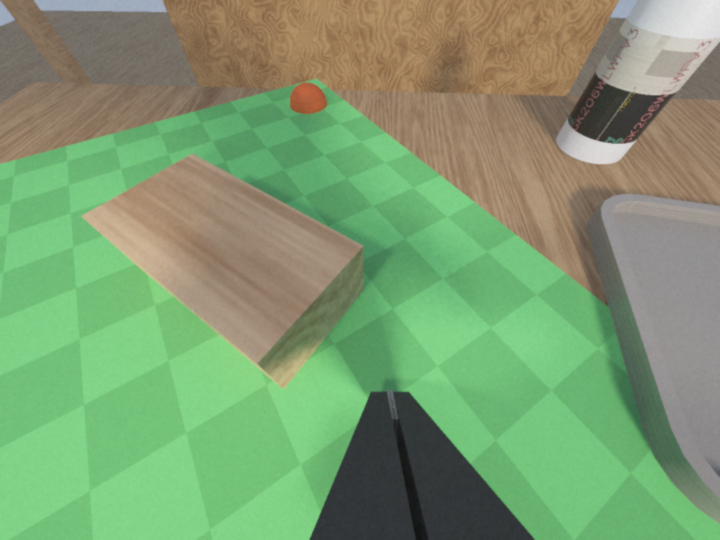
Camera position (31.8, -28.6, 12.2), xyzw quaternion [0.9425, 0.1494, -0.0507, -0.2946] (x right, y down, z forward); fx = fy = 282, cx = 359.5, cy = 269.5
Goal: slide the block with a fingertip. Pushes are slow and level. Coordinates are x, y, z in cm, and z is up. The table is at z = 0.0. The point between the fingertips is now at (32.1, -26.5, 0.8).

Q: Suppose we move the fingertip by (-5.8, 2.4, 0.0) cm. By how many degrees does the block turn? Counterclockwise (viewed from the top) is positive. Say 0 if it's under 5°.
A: 0
